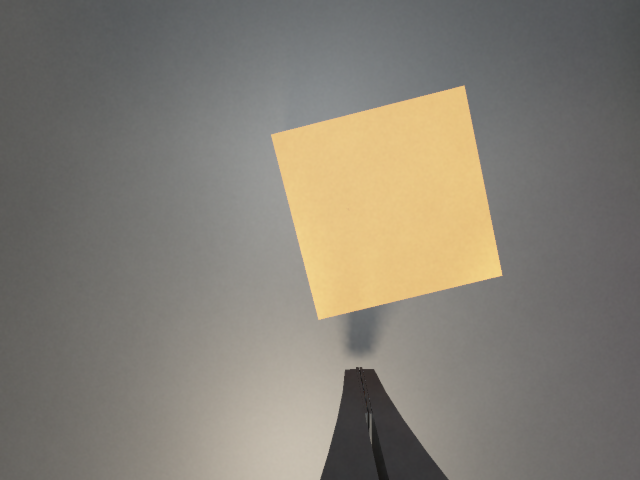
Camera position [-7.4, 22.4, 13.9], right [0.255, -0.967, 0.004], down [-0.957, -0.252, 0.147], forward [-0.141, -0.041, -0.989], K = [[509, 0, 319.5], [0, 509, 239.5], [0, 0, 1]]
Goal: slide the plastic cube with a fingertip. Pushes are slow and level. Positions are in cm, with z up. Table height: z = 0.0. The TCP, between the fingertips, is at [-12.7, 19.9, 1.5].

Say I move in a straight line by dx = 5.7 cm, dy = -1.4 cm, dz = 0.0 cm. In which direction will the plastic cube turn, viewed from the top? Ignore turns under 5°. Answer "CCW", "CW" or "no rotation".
CCW
